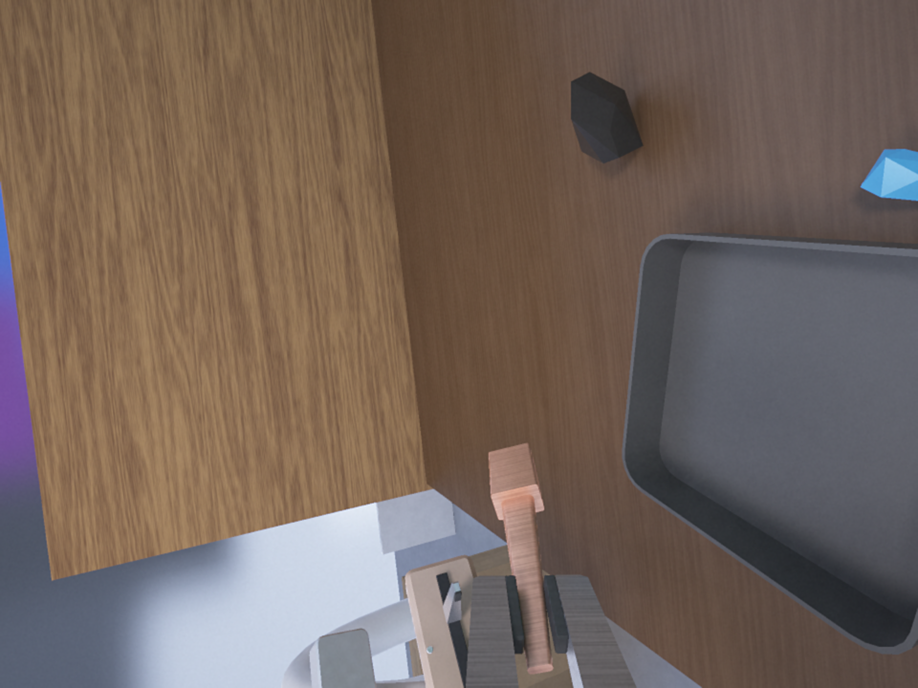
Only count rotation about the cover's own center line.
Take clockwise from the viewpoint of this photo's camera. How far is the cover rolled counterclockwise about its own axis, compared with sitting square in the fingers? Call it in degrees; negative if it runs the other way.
16

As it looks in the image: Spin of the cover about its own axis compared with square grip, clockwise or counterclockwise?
Counterclockwise

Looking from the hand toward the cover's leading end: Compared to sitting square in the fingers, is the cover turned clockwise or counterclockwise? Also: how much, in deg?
Counterclockwise, 16 degrees
